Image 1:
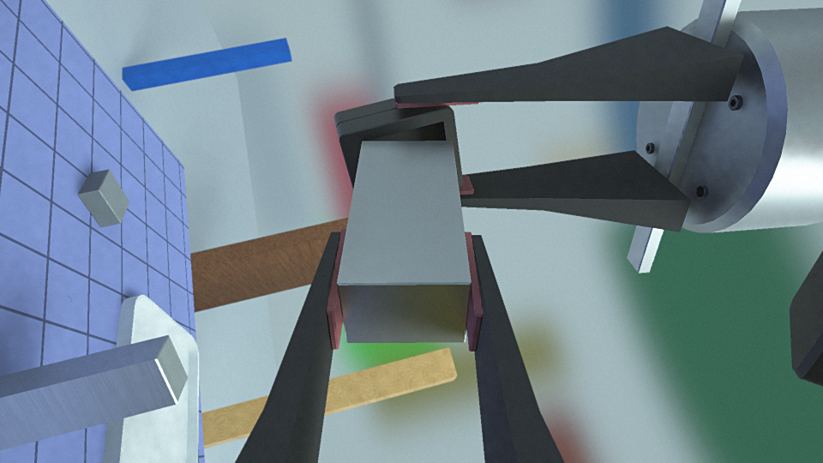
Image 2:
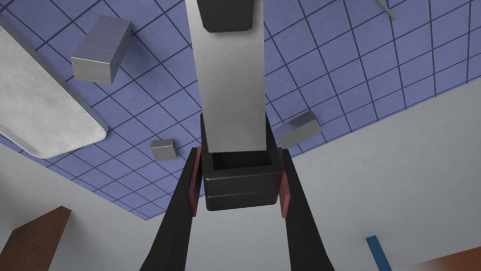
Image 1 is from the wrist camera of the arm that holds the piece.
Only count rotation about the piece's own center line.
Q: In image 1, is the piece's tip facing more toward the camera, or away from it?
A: away
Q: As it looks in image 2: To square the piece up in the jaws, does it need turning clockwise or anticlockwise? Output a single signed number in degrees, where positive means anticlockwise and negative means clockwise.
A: -2
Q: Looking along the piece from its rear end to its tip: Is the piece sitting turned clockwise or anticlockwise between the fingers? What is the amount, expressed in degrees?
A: 2° anticlockwise
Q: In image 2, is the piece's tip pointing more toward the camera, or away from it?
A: away
